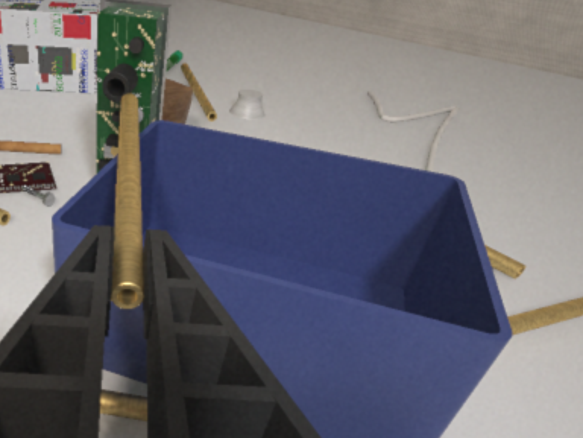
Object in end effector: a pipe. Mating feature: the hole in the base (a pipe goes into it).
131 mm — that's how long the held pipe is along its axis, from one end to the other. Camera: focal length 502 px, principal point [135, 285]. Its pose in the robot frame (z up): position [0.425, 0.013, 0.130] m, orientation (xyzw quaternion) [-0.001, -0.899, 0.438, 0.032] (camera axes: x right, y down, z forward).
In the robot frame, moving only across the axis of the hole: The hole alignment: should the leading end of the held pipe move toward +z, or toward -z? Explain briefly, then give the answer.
Move to the right ≈ -6.6 mm, along [-0.97, 0.25, 0.06]
Move toward the bottom of the picture ≈ -4.9 mm, along [-0.06, 0.01, -1.00]
z: -6.6 × 0.06 + -4.9 × -1.0 = 4.5 mm
Answer: +z
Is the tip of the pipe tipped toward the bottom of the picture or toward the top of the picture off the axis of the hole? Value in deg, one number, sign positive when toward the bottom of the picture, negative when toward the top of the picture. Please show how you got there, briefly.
Tip at [129, 102]
50 mm back along its center line: [129, 149]
If it were straight, that would be at [96, 146]
The difference has a component of 1.8 px toward the bottom of the picture
At about 2.76 px/mm, that's 1.8 / 2.76 = 0.7 mm
Its rear end leans asin(0.7 / 50) = 1° that way, so its tip points toward the top of the picture
Answer: -1
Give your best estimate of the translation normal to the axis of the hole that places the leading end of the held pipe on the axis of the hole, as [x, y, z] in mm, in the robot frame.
[6.6, -1.7, 4.5]
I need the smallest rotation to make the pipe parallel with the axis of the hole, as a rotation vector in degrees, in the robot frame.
[0, 0, -13]
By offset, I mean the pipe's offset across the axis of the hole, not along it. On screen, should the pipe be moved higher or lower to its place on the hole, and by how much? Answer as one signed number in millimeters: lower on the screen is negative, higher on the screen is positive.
+4.9 mm
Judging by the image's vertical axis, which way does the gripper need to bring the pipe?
Up
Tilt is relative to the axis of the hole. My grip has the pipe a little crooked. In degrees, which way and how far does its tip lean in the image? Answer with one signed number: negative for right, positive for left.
13°
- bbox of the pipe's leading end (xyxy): [120, 93, 138, 111]
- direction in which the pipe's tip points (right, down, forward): [-0.01, -0.62, 0.79]
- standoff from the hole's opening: 2.4 mm
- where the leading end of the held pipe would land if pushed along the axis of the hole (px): [130, 100]
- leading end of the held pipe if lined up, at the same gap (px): [114, 89]
